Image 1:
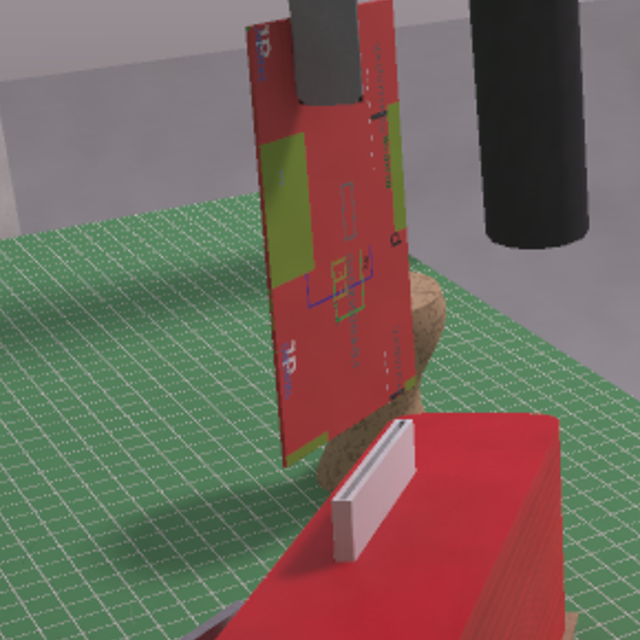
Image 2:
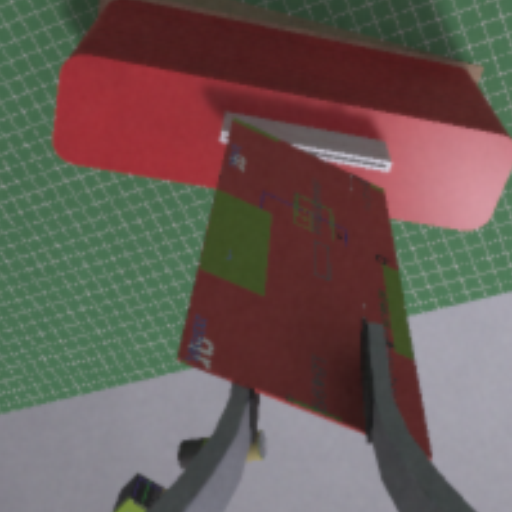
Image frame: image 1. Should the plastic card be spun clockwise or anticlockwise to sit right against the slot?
anticlockwise
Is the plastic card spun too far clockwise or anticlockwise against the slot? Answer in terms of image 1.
clockwise
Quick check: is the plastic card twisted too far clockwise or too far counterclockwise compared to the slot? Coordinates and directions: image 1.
clockwise
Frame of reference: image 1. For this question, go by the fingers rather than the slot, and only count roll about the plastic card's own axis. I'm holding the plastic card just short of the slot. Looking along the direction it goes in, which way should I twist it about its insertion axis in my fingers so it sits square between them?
Counterclockwise
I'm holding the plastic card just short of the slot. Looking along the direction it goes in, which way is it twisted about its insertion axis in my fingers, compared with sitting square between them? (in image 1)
Clockwise
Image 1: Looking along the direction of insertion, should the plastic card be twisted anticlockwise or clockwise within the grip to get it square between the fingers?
anticlockwise
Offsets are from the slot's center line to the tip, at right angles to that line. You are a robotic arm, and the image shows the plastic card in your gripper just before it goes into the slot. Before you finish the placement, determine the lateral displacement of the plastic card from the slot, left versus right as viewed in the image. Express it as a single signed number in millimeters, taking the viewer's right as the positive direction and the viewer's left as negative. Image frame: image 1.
-3.9 mm
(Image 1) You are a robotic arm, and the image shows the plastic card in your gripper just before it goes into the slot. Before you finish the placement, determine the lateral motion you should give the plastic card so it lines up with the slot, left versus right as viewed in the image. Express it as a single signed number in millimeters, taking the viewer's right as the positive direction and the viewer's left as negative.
+3.9 mm
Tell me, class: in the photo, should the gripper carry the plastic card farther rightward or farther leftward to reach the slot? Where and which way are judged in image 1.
It should carry it farther rightward.
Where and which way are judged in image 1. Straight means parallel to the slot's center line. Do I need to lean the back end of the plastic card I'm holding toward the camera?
No.
